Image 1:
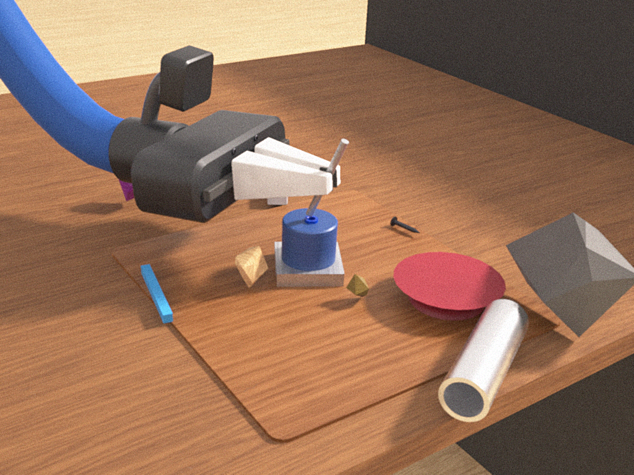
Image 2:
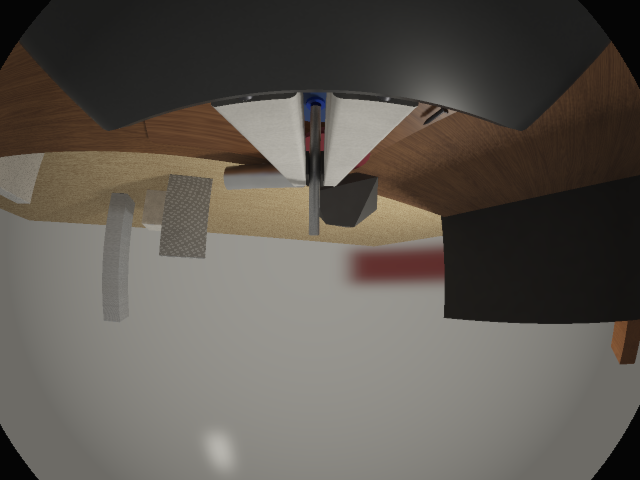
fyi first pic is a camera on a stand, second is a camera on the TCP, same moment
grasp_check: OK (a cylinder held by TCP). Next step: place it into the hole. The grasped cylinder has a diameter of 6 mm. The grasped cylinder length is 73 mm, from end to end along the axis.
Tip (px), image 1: (309, 214)
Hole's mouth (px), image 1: (311, 218)
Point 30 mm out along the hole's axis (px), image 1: (312, 184)
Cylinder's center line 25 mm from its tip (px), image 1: (321, 190)
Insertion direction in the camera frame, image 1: [-0.04, 0.88, 0.47]
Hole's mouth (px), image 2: (315, 105)
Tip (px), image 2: (315, 107)
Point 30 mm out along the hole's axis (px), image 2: (315, 147)
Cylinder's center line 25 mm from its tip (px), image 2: (315, 149)
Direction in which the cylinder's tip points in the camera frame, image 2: [0.01, -0.97, -0.26]
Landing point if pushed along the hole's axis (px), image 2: (315, 103)
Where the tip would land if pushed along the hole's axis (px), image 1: (309, 217)
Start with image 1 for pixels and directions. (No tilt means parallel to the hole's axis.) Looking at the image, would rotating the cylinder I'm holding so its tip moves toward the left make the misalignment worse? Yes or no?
Yes
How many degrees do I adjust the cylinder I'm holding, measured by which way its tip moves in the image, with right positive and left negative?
19°
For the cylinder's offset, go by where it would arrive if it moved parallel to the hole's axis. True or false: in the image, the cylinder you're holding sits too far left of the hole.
True
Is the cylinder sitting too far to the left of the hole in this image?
Yes
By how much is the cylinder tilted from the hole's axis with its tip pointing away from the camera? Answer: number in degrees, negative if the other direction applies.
10
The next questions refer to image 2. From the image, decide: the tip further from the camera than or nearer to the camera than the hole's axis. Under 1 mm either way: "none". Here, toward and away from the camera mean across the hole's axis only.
Nearer
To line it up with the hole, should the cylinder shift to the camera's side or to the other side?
the other side
